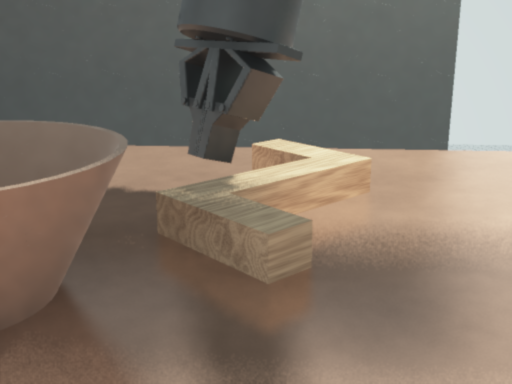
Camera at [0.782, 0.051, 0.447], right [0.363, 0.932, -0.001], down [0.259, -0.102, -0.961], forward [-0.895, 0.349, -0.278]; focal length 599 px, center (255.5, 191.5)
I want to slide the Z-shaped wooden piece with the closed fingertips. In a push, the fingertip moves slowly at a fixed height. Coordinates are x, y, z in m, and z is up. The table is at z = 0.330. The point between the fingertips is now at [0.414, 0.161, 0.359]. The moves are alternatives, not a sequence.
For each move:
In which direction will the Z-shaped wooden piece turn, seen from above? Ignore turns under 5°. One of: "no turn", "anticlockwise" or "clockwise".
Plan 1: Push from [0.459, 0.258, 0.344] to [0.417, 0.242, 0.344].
anticlockwise
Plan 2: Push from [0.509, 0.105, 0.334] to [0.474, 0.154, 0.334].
no turn
